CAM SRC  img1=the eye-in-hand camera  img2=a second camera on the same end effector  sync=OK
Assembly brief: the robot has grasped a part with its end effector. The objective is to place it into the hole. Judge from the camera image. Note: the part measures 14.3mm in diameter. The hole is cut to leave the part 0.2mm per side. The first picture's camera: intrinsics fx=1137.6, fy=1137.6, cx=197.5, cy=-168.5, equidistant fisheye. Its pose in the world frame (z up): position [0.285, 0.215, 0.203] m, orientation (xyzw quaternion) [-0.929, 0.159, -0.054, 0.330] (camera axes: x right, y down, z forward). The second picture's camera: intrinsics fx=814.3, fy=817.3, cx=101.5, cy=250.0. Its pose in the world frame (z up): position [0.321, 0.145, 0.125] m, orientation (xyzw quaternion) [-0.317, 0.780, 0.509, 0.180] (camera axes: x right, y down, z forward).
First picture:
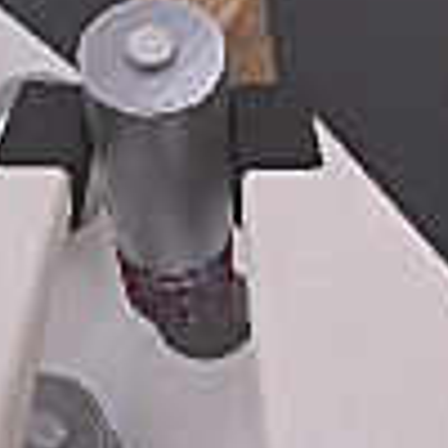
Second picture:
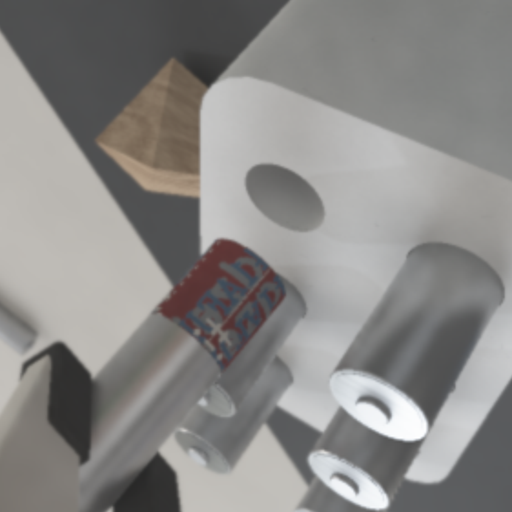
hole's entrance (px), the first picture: (205,310)
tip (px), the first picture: (179,279)
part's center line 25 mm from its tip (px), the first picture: (167,184)
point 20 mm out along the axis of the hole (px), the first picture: (206,269)
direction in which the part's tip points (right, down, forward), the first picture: [0.04, 0.74, 0.67]
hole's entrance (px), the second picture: (283,198)
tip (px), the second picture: (250,268)
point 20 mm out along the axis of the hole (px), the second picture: (217,284)
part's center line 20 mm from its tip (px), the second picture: (170,361)
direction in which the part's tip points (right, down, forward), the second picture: [0.66, -0.70, 0.27]
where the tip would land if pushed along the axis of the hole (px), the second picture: (291,214)
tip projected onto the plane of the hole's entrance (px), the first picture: (180,304)

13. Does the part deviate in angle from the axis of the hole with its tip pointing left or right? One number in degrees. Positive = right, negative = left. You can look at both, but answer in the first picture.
2

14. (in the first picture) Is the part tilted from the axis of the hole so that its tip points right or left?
right

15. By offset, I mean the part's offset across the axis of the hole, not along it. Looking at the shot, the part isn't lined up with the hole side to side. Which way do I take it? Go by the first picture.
Right

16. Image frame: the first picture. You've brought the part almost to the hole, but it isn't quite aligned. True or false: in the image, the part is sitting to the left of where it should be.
True

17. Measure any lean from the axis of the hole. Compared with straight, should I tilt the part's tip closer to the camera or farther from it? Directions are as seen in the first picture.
Farther from the camera.

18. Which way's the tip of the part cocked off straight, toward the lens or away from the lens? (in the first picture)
Toward

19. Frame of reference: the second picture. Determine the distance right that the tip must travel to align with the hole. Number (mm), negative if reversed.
-2.5

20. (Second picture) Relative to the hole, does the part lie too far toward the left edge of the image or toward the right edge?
It lies too far toward the right edge.
